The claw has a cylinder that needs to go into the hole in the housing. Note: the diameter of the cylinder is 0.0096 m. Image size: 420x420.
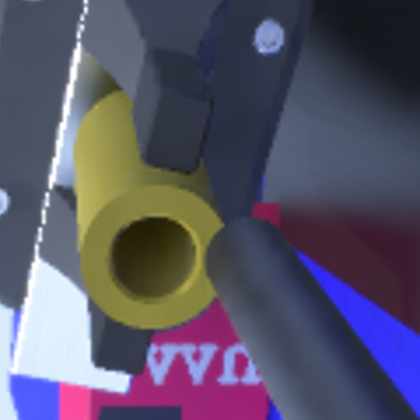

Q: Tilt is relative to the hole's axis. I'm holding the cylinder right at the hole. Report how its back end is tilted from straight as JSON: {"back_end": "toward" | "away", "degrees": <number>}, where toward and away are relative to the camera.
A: {"back_end": "toward", "degrees": 3}
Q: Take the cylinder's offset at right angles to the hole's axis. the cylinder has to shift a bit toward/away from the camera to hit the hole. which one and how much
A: away, 1.8 mm
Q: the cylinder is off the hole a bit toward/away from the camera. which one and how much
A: toward, 1.8 mm
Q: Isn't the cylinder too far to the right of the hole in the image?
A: Yes
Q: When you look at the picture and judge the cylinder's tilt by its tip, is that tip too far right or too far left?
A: The tip is too far left.
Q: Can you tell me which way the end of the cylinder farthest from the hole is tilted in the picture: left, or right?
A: Right
